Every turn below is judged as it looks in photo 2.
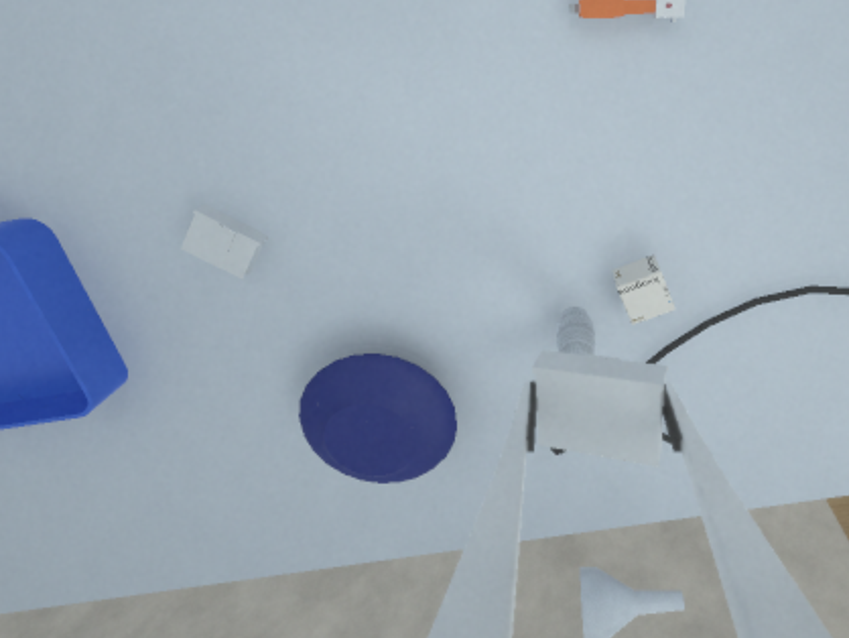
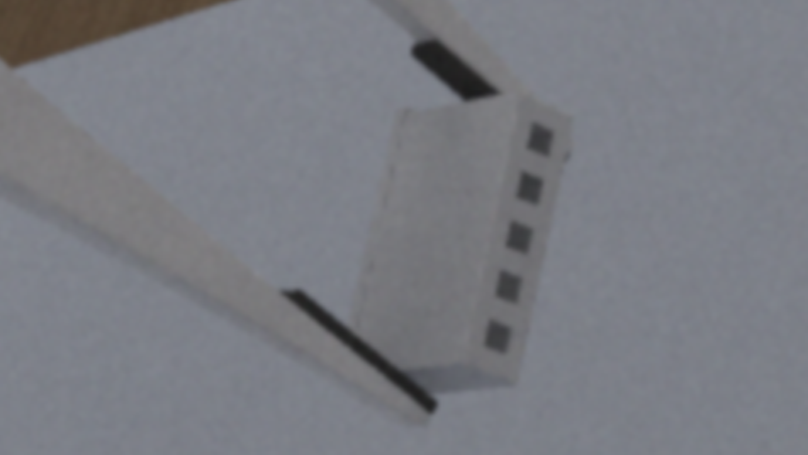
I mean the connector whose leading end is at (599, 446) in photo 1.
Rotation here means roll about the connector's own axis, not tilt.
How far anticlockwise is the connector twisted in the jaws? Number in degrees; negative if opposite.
16
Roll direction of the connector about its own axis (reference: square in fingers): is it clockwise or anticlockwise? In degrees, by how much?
Anticlockwise, 16°
